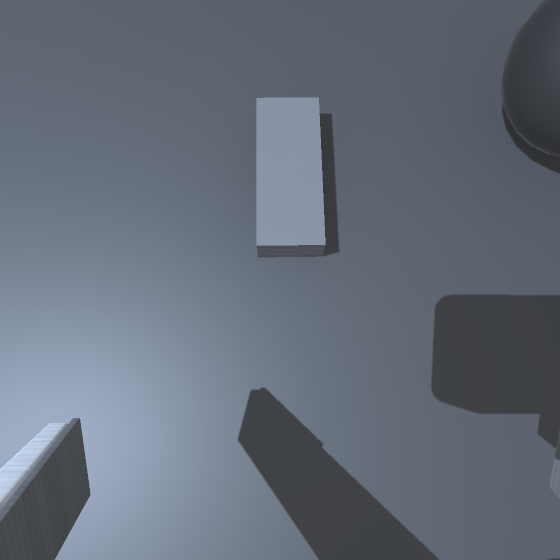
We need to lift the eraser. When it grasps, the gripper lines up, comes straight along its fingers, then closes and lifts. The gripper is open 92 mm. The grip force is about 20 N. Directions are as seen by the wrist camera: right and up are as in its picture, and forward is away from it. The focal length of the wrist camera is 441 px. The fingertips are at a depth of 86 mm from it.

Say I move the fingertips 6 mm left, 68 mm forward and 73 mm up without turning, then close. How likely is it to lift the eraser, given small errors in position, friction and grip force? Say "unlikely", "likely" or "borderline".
borderline

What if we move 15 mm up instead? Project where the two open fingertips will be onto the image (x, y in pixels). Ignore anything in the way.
[86, 379] and [554, 373]

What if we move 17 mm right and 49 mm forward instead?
[212, 392] and [511, 388]
